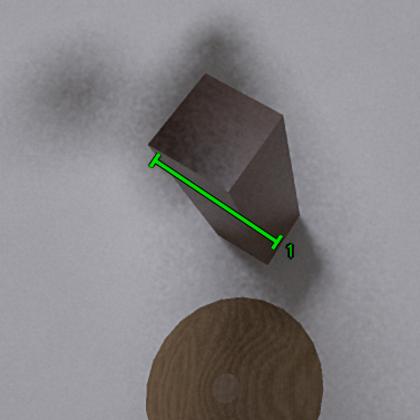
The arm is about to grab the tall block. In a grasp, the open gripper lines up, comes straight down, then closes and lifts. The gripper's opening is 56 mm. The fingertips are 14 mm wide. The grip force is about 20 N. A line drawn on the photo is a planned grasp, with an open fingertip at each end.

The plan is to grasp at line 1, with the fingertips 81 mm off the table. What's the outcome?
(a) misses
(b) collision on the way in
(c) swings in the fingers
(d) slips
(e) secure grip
e
